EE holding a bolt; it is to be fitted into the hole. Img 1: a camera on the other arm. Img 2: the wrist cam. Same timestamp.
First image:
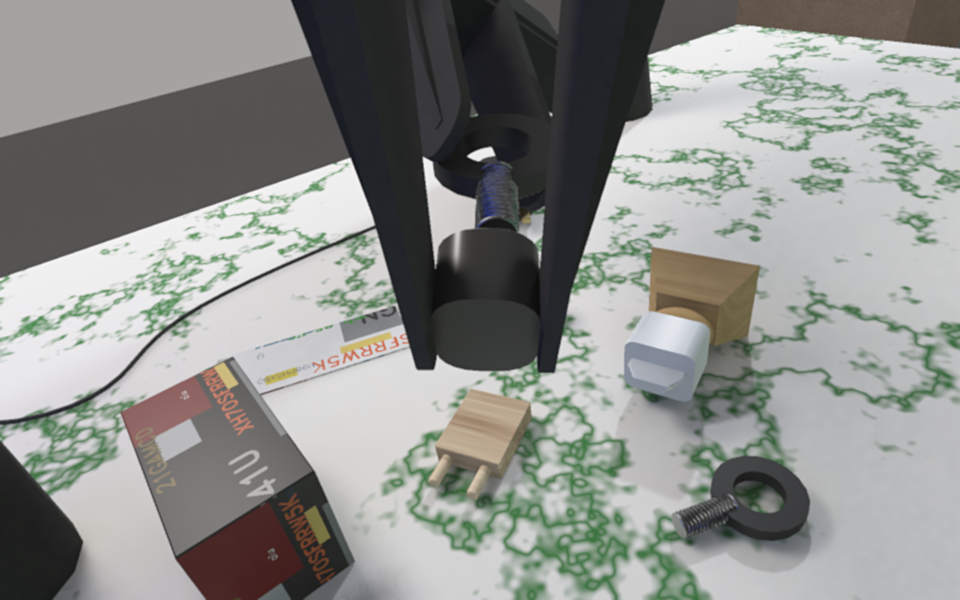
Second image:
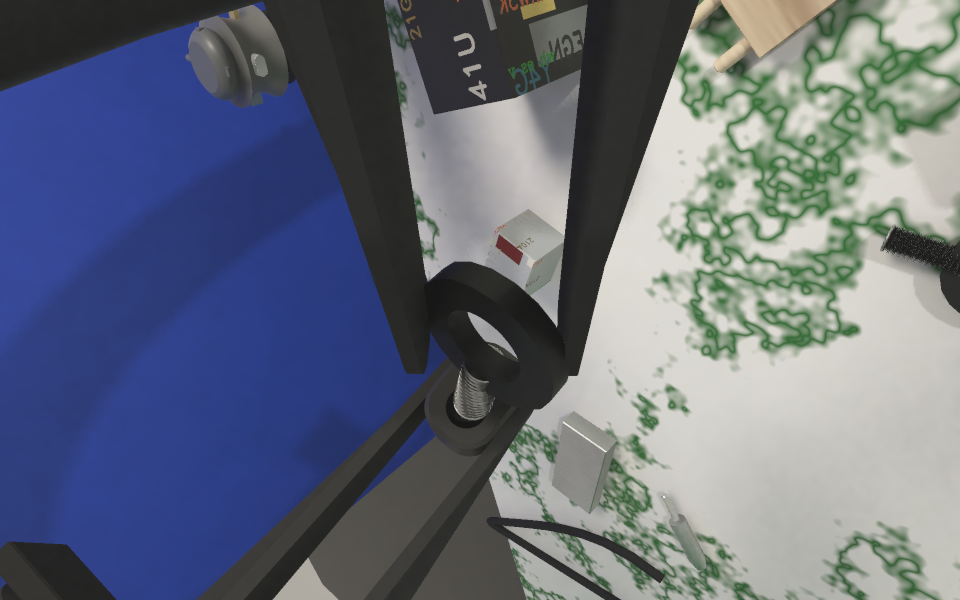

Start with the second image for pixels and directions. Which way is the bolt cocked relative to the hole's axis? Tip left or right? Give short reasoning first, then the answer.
Tip at (472, 402)
50 mm back along its center line: (504, 297)
If it were straight, that would be at (467, 344)
The difference has a component of 37.4 px right
At about 5.61 px/mm, that's 37.4 / 5.61 = 6.7 mm
Its tail end leans asin(6.7 / 50) = 8° that way, so its tip points left
So: Left
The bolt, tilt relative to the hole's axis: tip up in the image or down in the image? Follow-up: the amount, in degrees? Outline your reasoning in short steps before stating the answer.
Tip at (472, 402)
50 mm back along its center line: (504, 297)
If it were straight, that would be at (467, 344)
The difference has a component of 50.2 px up in the image
At about 5.3 px/mm, that's 50.2 / 5.3 = 9.5 mm
Its tail end leans asin(9.5 / 50) = 11° that way, so its tip points down in the image
So: Down, 11°
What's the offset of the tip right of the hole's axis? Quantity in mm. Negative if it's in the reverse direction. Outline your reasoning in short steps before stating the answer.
Tip at (472, 402), hole at (466, 407)
Gap along the axis ≈ 6.0 mm
Pushed straight in, it lands at (472, 407)
Its miss has a component of 6.0 px right
Scale that way ≈ 3.81 px/mm
Offset = 6.0 / 3.81 = 1.6 mm
So: +1.6
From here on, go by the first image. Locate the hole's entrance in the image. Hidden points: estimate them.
(490, 254)
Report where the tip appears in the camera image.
(496, 235)
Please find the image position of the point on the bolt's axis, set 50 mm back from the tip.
(497, 126)
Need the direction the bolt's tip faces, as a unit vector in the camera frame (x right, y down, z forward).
[-0.03, 0.69, -0.73]
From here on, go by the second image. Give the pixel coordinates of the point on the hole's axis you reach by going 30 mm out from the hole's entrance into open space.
(463, 380)
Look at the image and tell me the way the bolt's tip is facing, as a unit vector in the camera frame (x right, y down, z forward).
[-0.13, 0.53, 0.84]
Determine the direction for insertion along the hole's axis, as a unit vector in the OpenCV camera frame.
[0.00, 0.36, 0.93]
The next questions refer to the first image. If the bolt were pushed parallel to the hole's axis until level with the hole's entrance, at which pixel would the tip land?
(496, 257)
